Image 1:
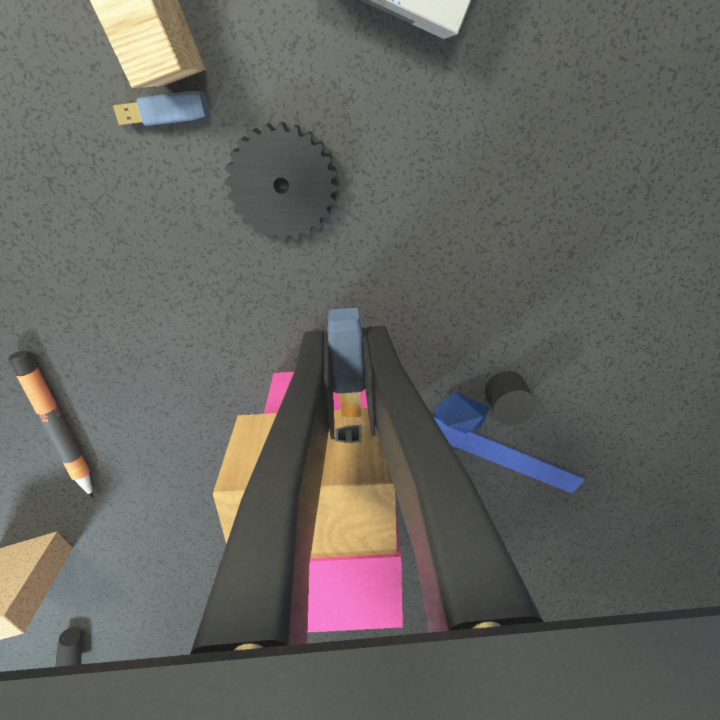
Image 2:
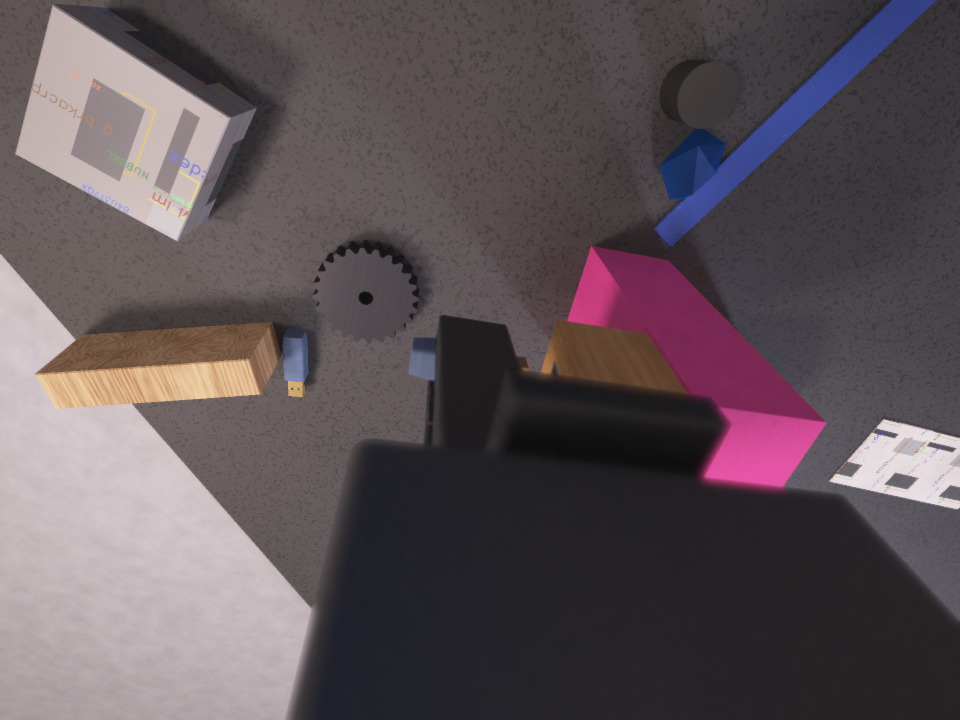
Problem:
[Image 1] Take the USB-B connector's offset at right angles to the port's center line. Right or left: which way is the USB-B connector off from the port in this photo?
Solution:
It's off to the right.
